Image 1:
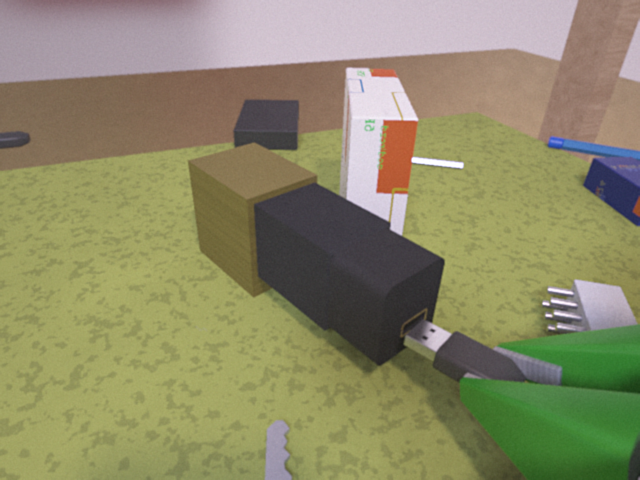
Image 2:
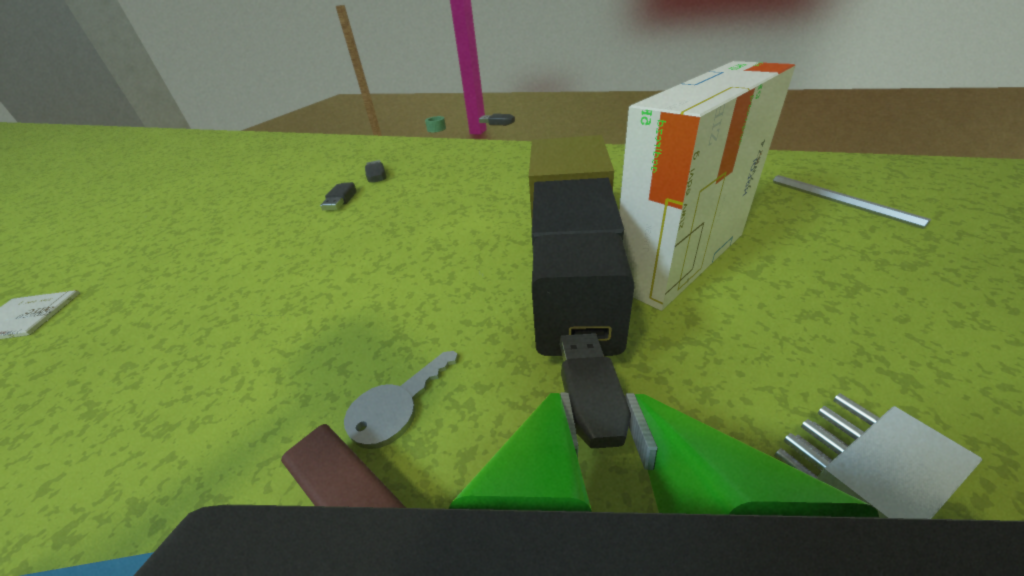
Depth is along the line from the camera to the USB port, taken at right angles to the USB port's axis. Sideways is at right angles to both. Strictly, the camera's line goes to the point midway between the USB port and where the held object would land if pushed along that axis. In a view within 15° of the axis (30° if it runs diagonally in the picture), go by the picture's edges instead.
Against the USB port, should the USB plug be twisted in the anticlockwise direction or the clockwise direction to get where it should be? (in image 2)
anticlockwise

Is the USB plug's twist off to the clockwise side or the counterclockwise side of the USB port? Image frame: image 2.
clockwise

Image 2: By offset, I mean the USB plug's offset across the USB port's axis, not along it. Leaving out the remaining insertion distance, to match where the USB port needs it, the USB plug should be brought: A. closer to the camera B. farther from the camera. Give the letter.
B

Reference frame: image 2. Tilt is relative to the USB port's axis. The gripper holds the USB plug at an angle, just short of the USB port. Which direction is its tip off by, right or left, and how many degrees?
Left, 8 degrees

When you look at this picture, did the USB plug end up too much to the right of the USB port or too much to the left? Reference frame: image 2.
left

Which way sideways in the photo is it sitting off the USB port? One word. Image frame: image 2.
left

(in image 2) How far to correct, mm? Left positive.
-4.2 mm
